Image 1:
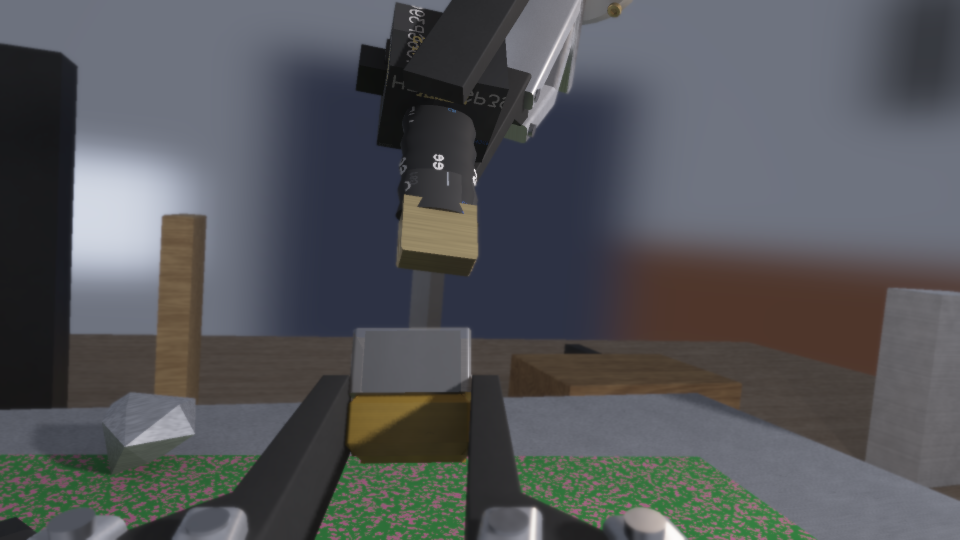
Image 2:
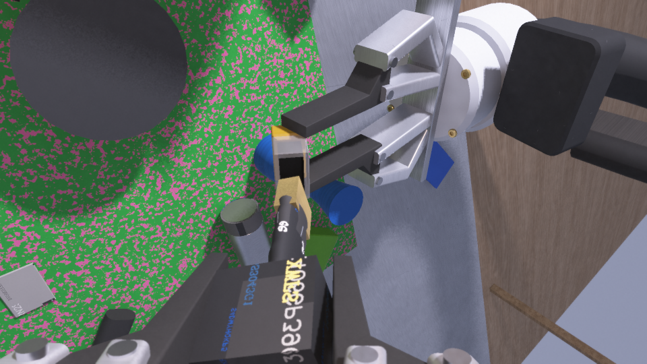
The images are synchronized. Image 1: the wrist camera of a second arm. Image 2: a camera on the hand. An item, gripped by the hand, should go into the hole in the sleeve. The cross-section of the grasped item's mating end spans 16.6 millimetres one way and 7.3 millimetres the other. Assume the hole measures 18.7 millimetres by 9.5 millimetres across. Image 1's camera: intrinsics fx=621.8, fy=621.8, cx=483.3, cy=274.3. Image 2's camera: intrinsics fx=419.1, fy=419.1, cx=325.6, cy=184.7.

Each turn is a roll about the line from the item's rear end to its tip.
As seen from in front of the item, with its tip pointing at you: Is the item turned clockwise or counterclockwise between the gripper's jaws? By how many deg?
clockwise, 14°
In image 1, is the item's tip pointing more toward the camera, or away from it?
toward
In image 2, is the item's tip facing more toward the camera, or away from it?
away
